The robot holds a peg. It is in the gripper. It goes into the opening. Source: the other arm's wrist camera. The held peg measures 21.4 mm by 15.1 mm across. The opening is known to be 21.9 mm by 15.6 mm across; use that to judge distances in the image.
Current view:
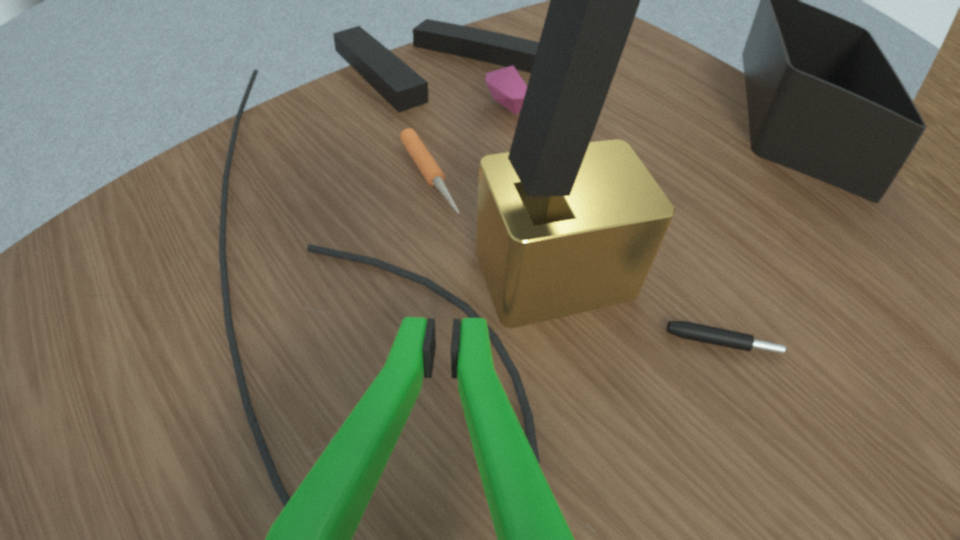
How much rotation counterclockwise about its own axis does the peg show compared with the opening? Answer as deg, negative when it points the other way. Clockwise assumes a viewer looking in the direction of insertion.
0
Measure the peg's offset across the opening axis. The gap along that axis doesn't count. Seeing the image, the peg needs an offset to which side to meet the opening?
The right
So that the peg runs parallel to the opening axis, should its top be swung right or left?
Left
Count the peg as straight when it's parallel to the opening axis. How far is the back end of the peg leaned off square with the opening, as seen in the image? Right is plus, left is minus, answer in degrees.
8°
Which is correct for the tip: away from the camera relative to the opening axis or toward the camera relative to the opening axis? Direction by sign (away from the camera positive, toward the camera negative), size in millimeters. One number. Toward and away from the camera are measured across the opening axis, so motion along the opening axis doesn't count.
-1.9
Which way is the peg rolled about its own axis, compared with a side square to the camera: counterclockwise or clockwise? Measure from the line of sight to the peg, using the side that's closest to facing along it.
Counterclockwise
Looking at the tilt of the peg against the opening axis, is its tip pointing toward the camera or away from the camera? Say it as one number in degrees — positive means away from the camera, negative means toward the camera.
-7
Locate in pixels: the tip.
(538, 176)
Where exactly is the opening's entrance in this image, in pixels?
(544, 200)
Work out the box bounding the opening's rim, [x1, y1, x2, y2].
[514, 177, 575, 225]
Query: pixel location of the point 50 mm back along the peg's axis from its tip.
(580, 41)
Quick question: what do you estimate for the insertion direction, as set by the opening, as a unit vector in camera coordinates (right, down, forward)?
[-0.04, 0.63, 0.78]
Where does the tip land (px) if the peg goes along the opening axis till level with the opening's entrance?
(534, 202)
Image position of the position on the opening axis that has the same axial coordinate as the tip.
(548, 174)
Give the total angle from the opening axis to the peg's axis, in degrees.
10°
